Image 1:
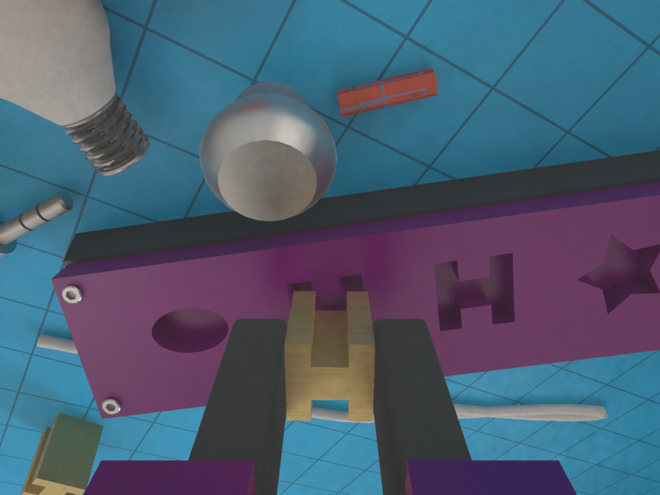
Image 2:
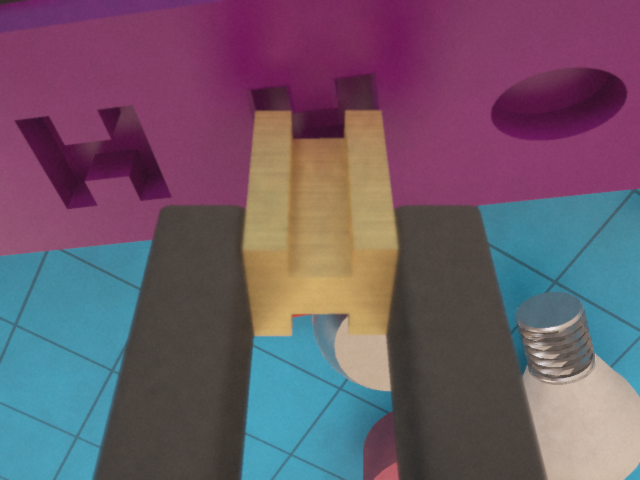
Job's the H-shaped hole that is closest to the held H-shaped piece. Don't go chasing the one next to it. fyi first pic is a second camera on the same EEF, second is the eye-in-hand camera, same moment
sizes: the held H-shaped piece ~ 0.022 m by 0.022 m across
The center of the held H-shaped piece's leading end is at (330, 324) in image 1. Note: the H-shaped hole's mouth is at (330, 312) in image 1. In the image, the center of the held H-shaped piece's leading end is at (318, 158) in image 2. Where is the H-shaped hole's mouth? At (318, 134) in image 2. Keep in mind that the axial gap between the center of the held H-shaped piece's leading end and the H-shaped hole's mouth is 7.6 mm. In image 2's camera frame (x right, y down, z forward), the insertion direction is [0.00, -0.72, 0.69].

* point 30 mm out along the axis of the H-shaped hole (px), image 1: (330, 365)
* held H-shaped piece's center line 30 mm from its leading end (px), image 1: (329, 379)
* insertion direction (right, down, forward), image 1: [0.00, -0.36, 0.93]
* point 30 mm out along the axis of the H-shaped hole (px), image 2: (318, 245)
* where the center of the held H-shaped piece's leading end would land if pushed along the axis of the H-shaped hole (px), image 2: (318, 133)
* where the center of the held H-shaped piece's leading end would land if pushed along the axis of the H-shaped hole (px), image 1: (330, 312)

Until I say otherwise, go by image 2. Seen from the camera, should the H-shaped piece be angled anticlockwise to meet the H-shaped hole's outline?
Yes

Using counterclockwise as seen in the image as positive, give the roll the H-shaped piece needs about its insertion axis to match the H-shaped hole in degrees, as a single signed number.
8

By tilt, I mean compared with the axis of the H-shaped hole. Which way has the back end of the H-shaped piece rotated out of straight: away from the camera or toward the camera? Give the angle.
Away from the camera, 2°

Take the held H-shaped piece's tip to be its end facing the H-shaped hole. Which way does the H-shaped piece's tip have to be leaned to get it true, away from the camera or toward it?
Away

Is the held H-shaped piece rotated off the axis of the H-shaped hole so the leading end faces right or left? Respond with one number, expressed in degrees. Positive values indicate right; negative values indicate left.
-1
